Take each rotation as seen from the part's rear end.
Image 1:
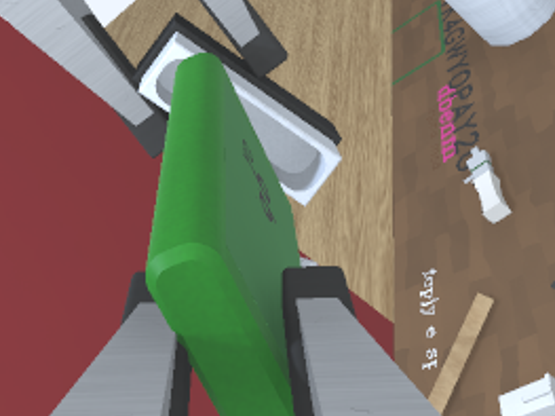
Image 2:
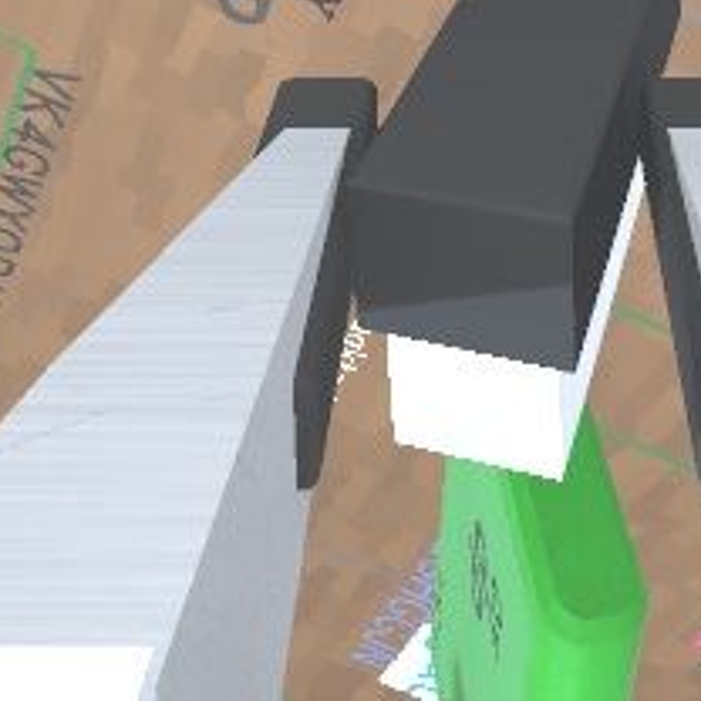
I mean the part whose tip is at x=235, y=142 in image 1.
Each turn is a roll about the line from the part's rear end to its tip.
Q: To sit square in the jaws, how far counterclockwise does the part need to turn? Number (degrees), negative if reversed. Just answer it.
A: -23
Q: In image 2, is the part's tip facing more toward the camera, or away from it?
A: Toward
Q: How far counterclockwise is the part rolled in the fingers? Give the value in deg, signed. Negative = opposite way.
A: 23
